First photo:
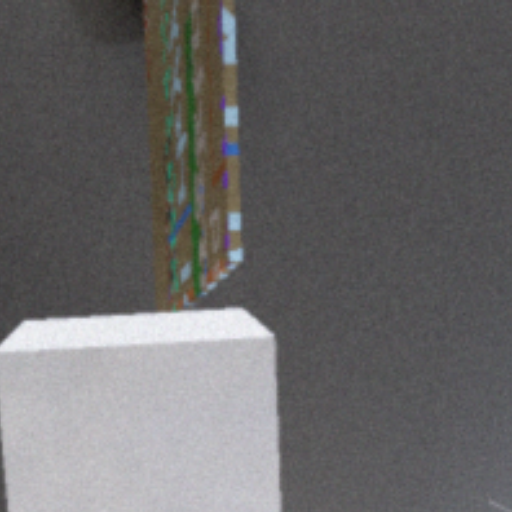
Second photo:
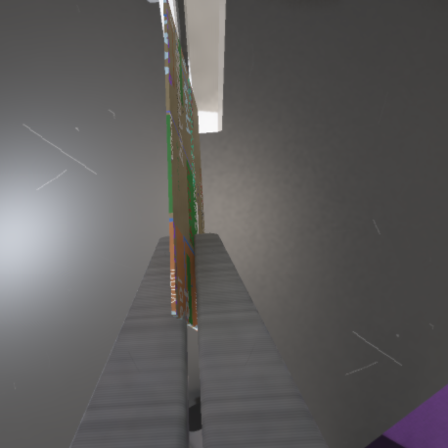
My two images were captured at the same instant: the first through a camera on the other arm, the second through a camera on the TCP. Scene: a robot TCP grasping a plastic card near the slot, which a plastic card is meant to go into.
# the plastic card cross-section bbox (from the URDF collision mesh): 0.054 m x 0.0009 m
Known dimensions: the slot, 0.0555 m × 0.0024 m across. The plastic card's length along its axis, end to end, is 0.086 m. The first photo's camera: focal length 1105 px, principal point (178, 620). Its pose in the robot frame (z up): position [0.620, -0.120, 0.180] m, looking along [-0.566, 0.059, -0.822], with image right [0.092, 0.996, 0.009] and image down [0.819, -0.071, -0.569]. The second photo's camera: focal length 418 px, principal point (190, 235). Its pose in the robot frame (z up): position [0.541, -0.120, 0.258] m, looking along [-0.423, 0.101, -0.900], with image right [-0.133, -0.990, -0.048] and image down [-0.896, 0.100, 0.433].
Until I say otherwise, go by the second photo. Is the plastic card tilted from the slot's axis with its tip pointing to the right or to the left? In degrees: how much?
Right, 1°

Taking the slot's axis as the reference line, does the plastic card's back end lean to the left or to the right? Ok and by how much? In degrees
Left, 1°

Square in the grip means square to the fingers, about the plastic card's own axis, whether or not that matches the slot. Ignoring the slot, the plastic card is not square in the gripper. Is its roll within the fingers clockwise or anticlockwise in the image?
Anticlockwise

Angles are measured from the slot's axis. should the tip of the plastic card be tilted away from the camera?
yes

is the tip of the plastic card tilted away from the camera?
no

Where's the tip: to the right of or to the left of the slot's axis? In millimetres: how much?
0 mm

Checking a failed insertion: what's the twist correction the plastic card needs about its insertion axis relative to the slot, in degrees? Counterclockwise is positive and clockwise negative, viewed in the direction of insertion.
-7°

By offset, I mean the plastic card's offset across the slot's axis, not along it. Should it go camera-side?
No.

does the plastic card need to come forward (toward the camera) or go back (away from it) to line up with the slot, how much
back, 2 mm

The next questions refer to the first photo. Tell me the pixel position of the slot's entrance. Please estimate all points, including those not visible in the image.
(187, 326)

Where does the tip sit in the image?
(188, 306)

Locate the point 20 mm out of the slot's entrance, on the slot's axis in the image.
(175, 111)

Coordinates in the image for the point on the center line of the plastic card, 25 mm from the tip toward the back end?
(178, 31)

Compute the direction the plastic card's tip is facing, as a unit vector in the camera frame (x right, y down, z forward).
[0.04, 0.99, 0.17]

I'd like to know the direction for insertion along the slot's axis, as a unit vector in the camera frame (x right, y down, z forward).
[0.06, 0.97, 0.23]

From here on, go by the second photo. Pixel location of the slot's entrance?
(184, 63)

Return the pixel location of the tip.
(183, 62)

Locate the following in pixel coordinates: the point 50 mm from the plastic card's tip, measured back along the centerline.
(190, 202)

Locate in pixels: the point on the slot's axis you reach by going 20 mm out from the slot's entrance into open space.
(187, 112)

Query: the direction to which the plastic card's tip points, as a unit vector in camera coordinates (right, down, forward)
[-0.04, -0.95, 0.32]

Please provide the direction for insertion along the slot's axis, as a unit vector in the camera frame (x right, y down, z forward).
[-0.05, -0.92, 0.38]

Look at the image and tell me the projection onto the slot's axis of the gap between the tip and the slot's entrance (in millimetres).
2 mm

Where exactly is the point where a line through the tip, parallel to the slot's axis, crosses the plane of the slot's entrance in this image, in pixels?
(183, 58)

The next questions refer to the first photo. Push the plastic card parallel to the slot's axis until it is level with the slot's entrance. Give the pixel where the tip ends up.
(189, 325)

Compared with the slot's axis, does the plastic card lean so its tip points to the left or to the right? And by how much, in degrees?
Left, 1°

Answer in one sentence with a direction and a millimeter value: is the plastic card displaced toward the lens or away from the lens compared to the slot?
It is displaced 2 mm toward the lens.

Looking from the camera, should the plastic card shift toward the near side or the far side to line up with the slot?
Far side
